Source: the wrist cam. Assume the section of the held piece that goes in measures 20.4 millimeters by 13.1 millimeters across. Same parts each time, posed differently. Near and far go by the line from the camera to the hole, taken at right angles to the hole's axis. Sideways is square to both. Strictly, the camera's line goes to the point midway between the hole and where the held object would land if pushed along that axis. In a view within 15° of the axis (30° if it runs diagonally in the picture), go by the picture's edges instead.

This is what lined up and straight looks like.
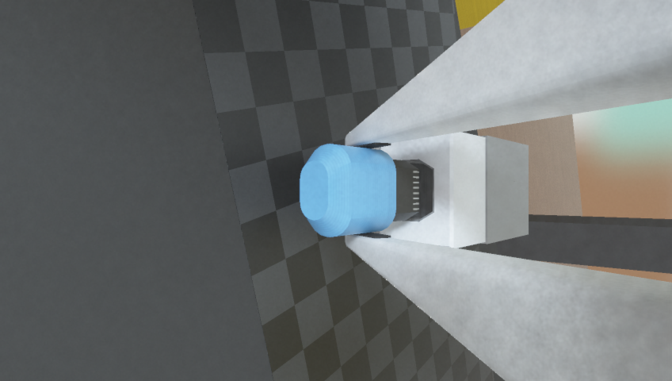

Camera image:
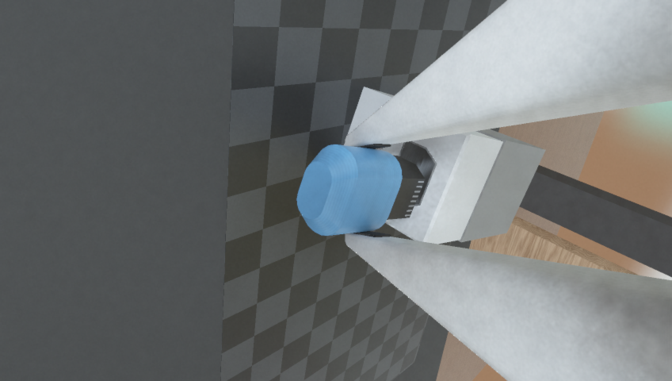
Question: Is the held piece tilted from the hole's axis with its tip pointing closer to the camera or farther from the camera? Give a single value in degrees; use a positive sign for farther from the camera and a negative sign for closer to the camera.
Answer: 0
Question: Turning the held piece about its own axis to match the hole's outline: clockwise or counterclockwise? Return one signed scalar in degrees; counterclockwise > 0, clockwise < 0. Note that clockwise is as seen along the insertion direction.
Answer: 0
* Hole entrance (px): (410, 176)
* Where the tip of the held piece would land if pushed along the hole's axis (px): (406, 190)

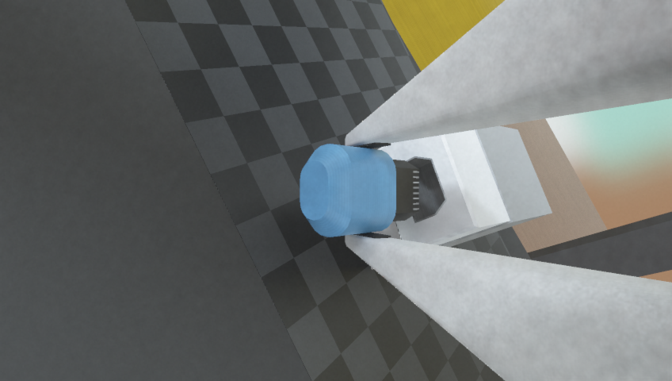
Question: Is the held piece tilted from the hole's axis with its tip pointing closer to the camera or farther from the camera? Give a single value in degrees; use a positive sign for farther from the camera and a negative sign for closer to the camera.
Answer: 1
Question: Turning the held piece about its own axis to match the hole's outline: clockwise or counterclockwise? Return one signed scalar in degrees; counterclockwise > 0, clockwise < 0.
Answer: 21
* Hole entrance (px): (421, 186)
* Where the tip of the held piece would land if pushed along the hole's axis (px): (414, 189)

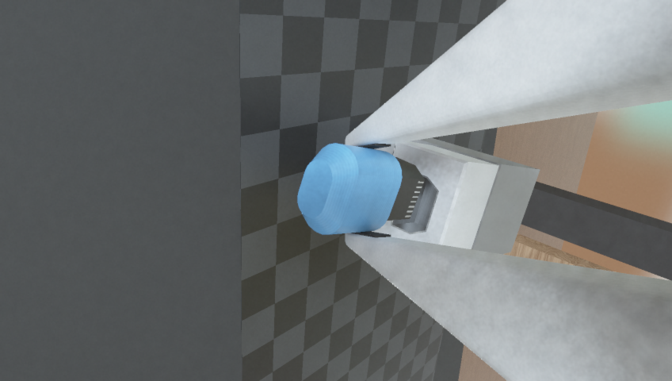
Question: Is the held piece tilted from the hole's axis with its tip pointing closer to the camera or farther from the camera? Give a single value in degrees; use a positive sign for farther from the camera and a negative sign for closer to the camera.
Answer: 0
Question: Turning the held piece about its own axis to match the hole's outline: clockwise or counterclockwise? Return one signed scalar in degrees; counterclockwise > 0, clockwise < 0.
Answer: 4
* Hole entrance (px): (415, 204)
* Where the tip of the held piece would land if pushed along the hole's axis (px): (418, 191)

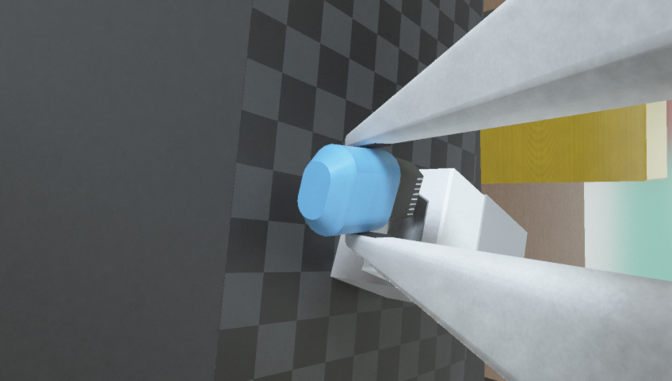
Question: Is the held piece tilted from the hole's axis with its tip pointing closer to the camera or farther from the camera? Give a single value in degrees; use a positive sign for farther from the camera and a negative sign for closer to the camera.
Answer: 12
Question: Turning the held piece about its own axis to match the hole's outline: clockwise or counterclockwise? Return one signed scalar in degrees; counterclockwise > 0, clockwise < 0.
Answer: 18
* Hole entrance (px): (407, 220)
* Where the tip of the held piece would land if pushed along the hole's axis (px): (418, 202)

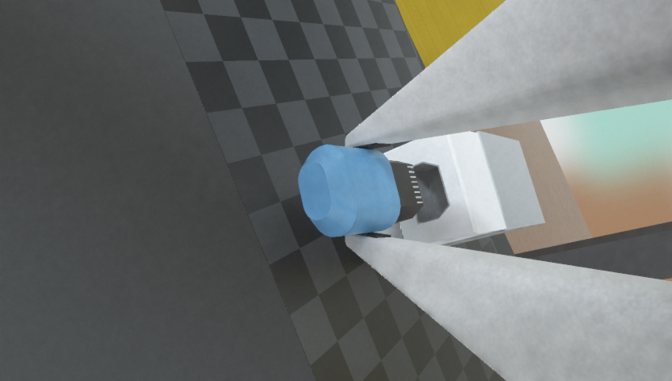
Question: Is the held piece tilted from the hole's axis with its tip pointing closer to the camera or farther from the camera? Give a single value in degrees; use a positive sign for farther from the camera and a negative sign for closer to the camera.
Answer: 0
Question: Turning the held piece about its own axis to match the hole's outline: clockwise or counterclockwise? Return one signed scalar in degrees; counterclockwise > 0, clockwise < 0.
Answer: 0
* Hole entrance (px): (427, 190)
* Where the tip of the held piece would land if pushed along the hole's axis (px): (427, 190)
